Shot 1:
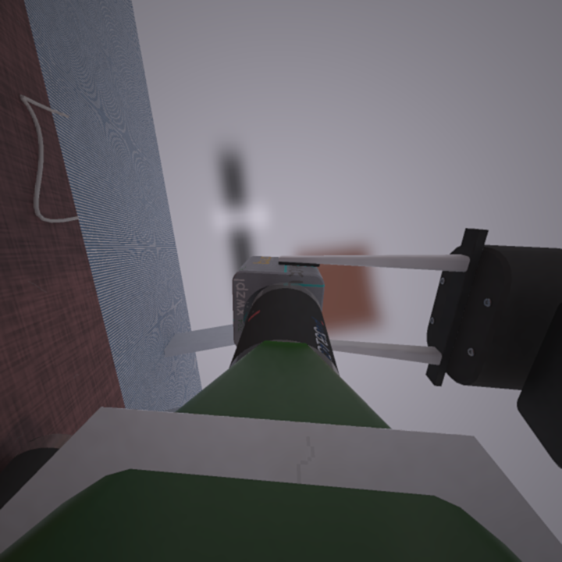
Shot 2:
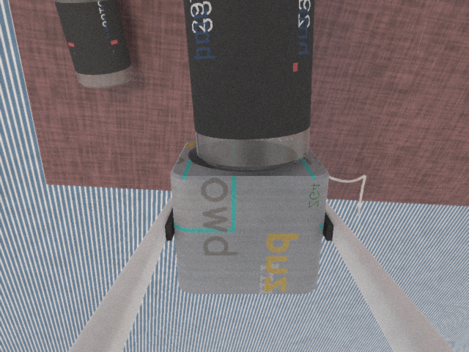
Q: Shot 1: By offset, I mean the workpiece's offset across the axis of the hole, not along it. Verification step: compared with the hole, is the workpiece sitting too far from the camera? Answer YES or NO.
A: NO

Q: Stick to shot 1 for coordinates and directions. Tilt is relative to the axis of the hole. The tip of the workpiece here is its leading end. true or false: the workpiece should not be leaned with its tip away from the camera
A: false

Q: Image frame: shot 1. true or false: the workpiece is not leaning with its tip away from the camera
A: true

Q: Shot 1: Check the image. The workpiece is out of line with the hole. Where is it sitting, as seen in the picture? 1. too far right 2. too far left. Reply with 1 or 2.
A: 1

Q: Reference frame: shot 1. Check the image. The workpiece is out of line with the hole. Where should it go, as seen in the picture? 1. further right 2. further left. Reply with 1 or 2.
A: 2

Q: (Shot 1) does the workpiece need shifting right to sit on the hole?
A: no
